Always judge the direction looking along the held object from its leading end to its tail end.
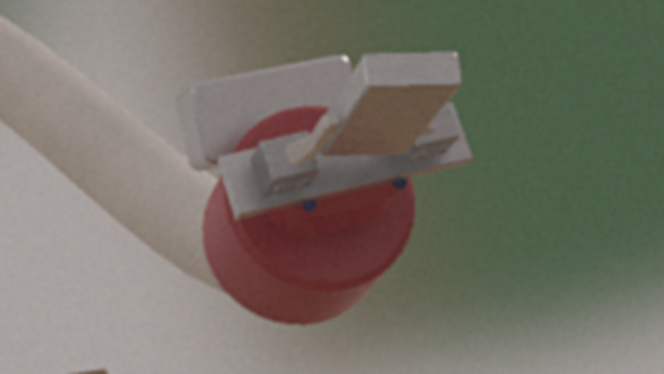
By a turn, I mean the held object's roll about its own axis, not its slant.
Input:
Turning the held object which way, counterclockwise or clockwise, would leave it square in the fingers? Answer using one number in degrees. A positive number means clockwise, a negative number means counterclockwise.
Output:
-12
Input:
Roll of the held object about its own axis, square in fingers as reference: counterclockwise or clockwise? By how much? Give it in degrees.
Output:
Clockwise, 12°
